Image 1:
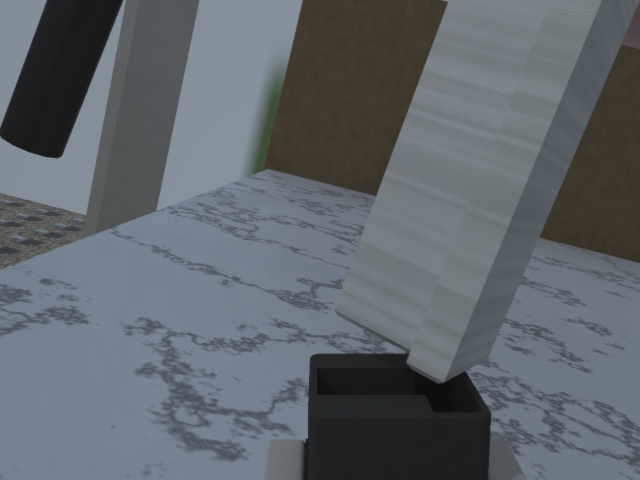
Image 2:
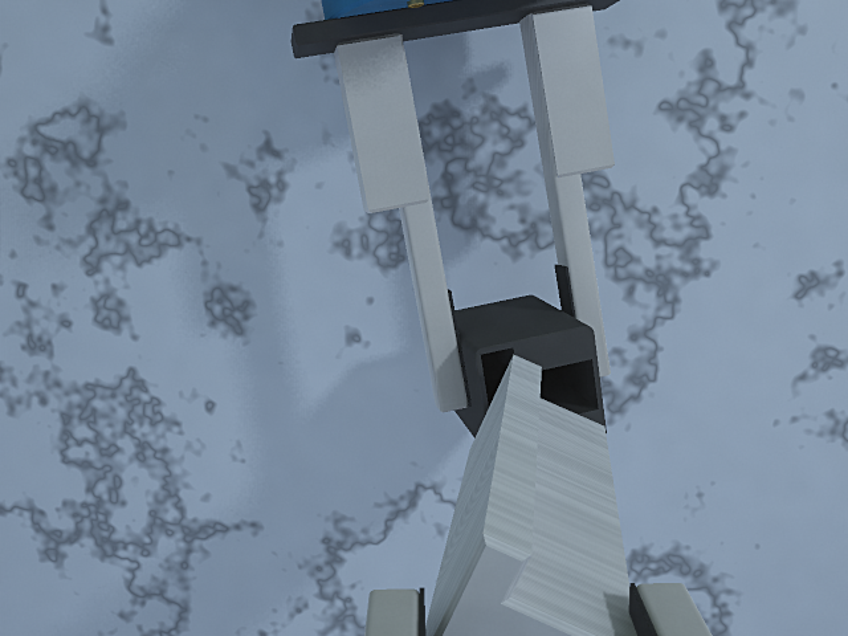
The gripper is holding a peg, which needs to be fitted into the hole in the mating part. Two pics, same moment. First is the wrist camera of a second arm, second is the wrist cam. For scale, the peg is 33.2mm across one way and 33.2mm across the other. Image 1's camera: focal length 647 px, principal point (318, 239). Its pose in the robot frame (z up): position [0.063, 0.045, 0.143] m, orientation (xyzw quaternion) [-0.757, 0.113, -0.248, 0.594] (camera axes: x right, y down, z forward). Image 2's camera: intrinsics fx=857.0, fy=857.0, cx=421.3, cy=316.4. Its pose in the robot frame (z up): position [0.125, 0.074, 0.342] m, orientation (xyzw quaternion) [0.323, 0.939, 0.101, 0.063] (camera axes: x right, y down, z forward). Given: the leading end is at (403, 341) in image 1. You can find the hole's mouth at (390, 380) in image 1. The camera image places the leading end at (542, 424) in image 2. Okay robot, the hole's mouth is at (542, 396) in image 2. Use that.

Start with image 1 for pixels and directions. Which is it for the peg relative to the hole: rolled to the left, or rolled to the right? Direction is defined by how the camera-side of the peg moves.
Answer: Left

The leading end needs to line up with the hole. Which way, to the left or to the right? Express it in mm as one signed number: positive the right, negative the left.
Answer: -3

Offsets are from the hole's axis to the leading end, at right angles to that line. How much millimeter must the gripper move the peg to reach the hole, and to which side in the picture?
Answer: 3 mm to the left

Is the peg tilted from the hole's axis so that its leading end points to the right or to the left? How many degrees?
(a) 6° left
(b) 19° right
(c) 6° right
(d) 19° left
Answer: d

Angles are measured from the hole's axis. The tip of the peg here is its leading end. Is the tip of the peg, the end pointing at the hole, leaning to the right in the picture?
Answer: No

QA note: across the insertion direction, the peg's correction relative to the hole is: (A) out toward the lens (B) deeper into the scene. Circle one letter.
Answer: A

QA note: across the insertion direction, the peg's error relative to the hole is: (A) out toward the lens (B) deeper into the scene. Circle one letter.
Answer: B
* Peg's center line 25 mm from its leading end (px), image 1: (441, 245)
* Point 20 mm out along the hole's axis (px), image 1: (392, 297)
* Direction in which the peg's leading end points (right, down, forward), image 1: [-0.33, 0.93, 0.18]
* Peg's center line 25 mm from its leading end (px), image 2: (541, 456)
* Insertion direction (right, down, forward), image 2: [-0.19, -0.20, 0.96]
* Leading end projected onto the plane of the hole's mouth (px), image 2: (534, 416)
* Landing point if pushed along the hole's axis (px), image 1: (402, 371)

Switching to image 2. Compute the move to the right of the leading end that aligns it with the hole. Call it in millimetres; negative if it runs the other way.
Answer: 3

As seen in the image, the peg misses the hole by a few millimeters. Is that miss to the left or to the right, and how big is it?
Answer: To the left, 3 mm
